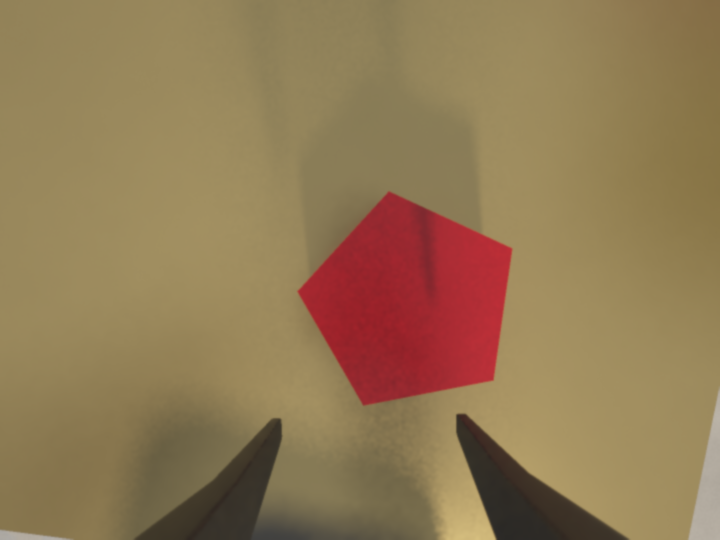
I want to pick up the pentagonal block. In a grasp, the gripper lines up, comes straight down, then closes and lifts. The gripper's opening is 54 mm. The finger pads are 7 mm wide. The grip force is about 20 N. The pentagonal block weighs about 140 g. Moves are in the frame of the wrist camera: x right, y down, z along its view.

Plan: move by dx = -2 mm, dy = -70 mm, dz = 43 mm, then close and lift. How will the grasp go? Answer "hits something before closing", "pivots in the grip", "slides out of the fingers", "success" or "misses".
hits something before closing
